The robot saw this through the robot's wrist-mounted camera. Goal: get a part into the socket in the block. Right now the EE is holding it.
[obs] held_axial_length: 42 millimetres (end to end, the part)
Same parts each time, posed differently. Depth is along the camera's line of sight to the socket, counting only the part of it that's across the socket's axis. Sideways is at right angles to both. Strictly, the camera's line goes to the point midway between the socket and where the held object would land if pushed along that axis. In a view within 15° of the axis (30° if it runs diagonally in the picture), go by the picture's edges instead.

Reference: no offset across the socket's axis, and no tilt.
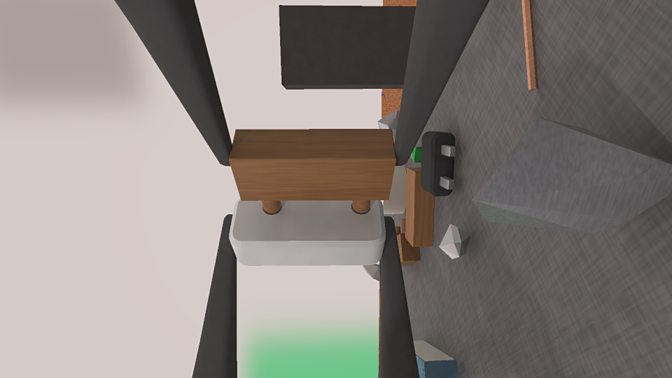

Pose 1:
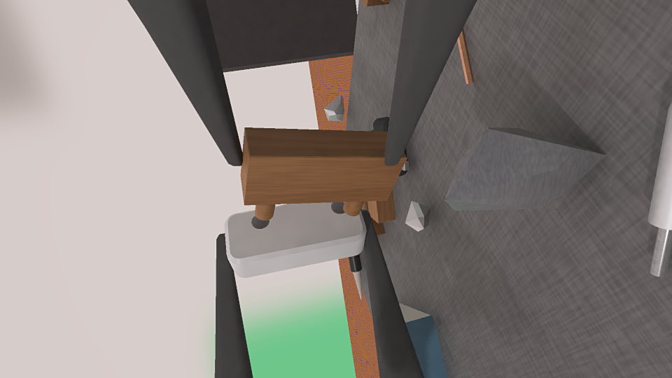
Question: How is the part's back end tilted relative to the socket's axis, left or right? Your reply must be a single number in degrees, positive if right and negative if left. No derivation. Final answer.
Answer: 13.1
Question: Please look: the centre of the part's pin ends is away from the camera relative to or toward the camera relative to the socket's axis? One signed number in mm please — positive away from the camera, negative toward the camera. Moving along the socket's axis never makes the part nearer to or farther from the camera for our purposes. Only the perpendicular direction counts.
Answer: -11.6
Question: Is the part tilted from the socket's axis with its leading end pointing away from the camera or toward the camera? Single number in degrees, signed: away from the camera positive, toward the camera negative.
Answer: -9.1
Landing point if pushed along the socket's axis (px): (310, 232)

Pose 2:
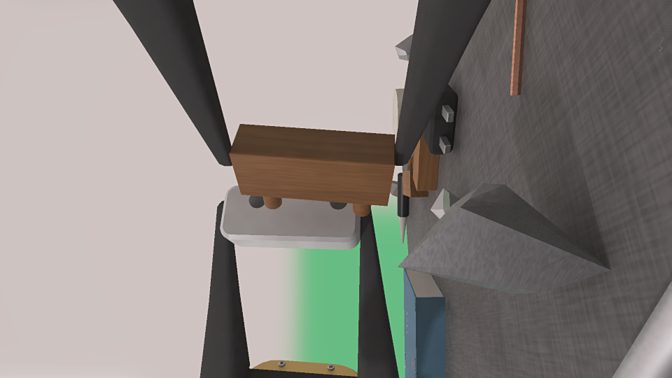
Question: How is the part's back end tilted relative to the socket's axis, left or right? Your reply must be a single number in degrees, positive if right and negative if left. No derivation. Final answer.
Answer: 12.9
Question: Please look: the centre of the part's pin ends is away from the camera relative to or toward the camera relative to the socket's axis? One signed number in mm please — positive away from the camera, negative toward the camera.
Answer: -12.2
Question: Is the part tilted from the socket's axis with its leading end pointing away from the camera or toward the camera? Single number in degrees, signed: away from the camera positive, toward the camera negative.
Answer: -13.7
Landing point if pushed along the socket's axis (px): (320, 213)

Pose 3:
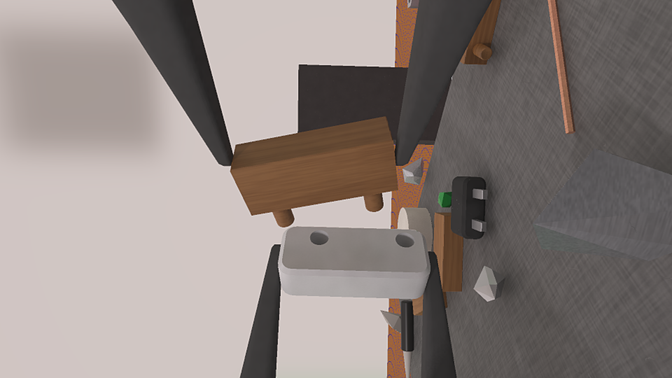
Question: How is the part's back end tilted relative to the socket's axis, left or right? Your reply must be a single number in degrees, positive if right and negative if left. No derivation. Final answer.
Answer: -10.9
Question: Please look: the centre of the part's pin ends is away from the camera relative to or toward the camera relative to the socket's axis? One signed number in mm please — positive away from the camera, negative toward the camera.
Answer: 1.0
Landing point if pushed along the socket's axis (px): (330, 235)

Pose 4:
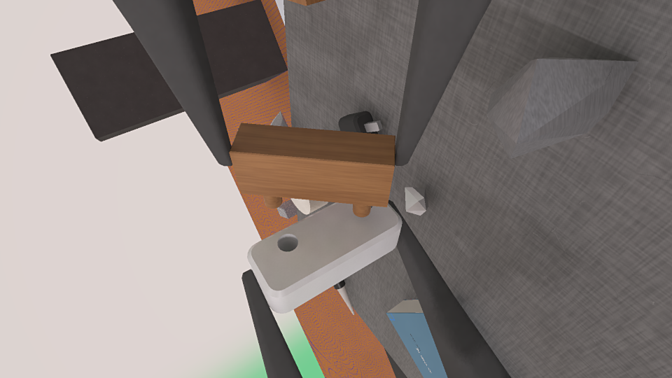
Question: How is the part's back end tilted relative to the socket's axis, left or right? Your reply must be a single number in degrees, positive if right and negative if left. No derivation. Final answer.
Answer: -0.5
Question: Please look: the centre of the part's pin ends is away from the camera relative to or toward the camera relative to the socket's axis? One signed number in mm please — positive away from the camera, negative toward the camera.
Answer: 7.5
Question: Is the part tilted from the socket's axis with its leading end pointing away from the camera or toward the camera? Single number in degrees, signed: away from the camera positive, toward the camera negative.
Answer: 0.3
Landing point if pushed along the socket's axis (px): (317, 208)

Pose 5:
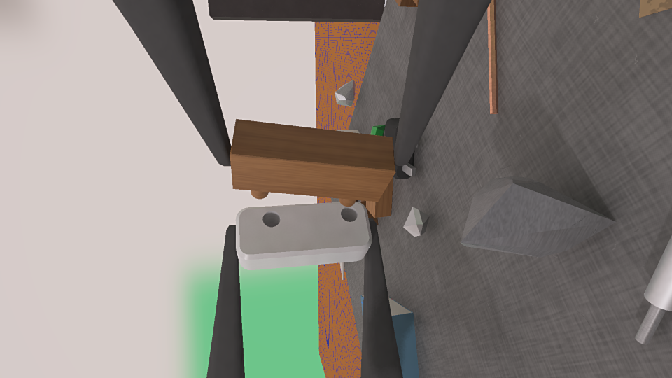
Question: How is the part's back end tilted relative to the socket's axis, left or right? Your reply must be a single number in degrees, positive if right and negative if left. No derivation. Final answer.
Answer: 3.3
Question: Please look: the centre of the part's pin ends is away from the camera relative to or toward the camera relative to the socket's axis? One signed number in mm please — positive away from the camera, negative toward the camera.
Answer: -1.4
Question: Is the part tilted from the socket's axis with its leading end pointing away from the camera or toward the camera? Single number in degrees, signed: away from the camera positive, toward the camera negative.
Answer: -0.7
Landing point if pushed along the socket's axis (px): (301, 217)

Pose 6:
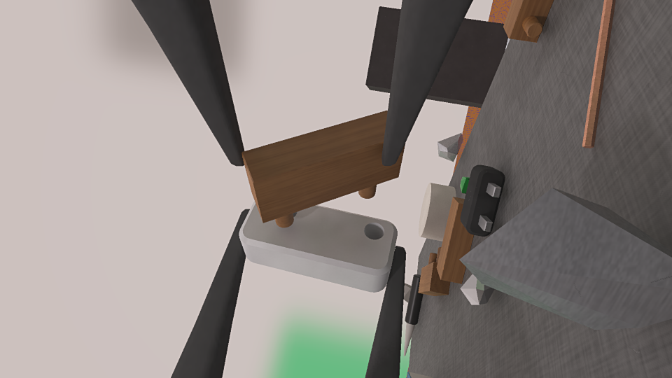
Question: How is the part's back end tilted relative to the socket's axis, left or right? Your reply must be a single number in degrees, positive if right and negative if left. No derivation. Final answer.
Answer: 0.0
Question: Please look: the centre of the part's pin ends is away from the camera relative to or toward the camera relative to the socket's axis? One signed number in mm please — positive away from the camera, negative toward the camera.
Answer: 6.8
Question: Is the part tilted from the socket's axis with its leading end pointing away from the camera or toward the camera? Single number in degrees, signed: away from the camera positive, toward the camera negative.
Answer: 0.0
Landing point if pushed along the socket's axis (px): (327, 209)

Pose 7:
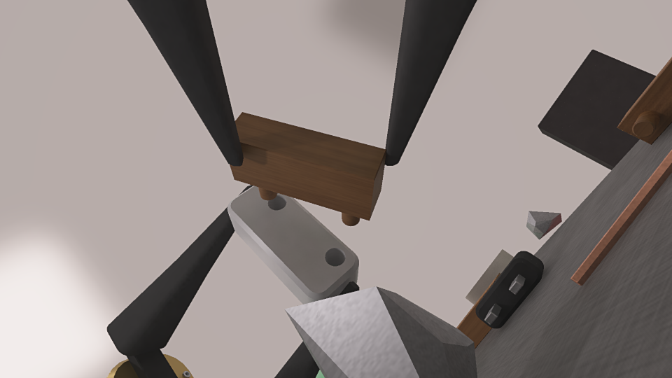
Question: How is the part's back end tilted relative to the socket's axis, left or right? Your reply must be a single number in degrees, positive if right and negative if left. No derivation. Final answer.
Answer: -0.1
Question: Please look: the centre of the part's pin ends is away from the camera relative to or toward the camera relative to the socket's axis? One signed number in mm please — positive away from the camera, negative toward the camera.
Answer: 7.4
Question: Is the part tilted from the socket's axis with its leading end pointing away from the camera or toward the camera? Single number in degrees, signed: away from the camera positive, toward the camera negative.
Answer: -0.2
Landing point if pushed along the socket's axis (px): (309, 215)
